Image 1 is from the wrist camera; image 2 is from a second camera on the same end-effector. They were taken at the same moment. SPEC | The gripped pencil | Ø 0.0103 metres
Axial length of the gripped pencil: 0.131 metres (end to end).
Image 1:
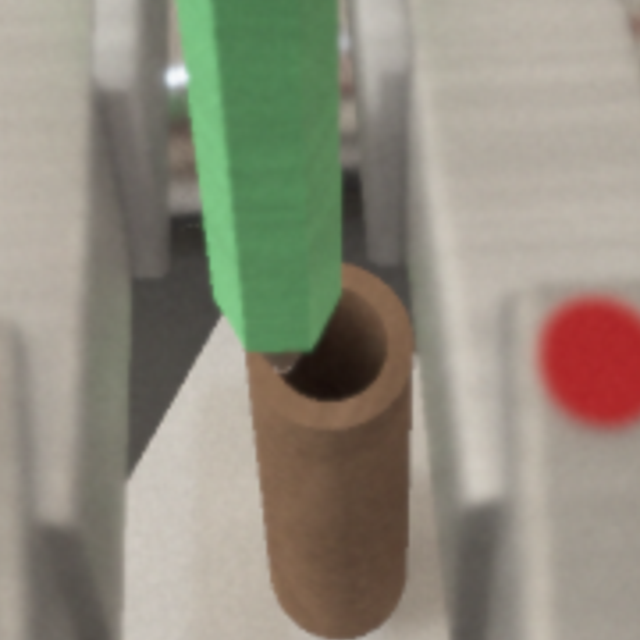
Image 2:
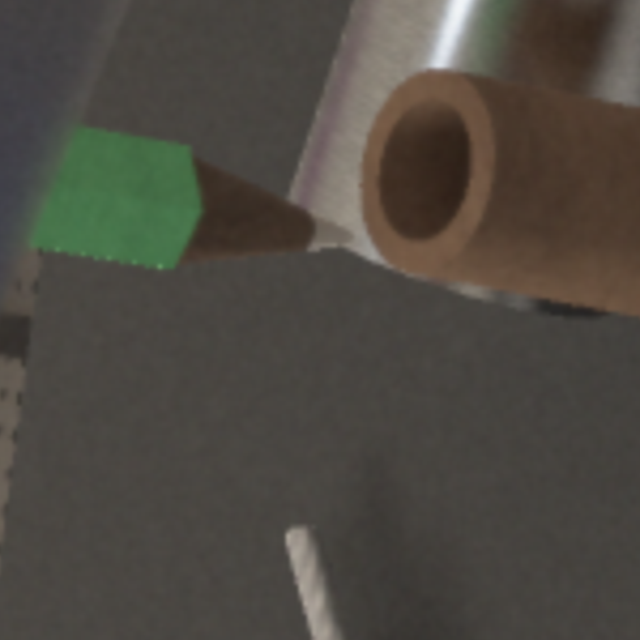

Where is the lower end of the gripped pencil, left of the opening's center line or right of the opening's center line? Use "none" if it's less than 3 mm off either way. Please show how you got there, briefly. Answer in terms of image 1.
Leading end at x=282, y=367, opening at x=328, y=342
Gap along the axis ≈ 6.8 mm
Pushed straight in, it lands at x=285, y=401
Its miss has a component of 47.1 px left
Scale that way ≈ 10.97 px/mm
Offset = 47.1 / 10.97 = 4.3 mm
Final answer: left

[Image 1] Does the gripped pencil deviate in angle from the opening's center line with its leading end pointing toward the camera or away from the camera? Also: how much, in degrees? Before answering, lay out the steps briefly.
If it were straight, the gripped pencil would be seen about 24° from end-on
It's seen about 21° from end-on
Its rear end leans 24 - 21 = 3° toward the camera, so its leading end points away from the camera
Final answer: away, 3°

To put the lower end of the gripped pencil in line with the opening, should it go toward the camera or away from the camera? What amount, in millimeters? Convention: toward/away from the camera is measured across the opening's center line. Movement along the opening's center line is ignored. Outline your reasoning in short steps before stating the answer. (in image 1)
Image 1: leading end at x=282, y=367, opening at x=328, y=342
Image 2: leading end at x=348, y=237, opening at x=423, y=169
Let g be the gap along the axis, d the offset away from image 1's camera, and s the offset to the right in image 1
s ≈ -4.3 mm
In image 1 it looks -1.9 mm out along the axis: 0.42 g + 0.91 d + 0.03 s = -1.9
In image 2 it looks 4.0 mm out along the axis: 0.83 g + 0.51 d - 0.22 s = 4.0
Solving: g = 6.8 mm, d = -5.1 mm
Final answer: away, 5.1 mm

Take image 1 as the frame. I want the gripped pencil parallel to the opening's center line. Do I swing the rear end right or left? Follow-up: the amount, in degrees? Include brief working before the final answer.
Leading end at x=282, y=367
50 mm back along its center line: x=263, y=77
If it were straight, that would be at x=255, y=42
The difference has a component of 6.1 px right
At about 14.75 px/mm, that's 6.1 / 14.75 = 0.4 mm
Its rear end leans asin(0.4 / 50) = 0° that way
Final answer: 0°
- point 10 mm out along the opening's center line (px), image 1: x=326, y=291
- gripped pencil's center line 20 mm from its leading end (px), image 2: x=98, y=194
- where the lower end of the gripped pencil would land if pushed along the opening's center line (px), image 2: x=434, y=254

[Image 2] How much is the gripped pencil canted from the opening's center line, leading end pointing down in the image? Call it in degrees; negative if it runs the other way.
-1
